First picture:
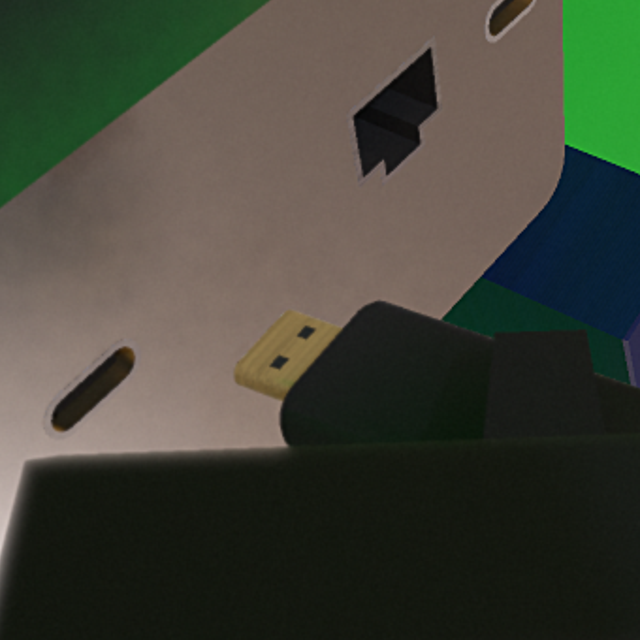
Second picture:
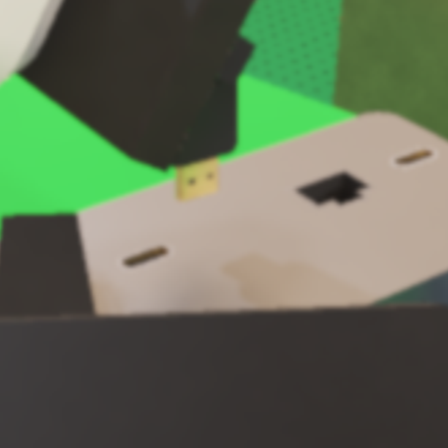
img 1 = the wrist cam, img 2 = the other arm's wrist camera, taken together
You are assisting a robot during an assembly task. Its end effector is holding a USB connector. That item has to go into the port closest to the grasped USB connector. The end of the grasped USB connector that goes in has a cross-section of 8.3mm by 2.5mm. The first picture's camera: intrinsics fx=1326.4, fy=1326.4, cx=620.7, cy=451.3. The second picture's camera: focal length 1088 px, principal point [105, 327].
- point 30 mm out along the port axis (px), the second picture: [141, 91]
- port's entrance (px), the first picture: [93, 388]
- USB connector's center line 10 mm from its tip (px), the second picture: [197, 138]
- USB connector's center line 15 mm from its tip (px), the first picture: [417, 402]
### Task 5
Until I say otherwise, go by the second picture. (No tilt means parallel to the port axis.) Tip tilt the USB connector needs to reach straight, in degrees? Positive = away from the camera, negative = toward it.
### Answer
+6°
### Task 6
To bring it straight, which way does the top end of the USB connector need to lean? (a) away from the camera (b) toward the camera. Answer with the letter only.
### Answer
b
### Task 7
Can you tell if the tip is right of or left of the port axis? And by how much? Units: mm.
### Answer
right, 8.8 mm
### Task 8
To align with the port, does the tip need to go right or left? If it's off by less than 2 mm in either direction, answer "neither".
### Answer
left
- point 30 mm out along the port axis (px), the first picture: [402, 552]
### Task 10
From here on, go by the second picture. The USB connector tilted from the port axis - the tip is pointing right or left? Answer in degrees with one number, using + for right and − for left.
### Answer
0
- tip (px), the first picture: [263, 346]
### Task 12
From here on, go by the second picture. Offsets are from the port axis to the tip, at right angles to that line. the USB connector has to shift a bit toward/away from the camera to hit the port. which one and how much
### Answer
toward, 5.7 mm
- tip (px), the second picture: [197, 194]
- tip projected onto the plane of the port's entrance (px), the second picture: [196, 238]
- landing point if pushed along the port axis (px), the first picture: [183, 306]
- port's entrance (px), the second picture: [145, 256]
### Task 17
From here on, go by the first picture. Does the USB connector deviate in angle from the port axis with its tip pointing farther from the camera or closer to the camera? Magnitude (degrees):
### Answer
farther, 3°
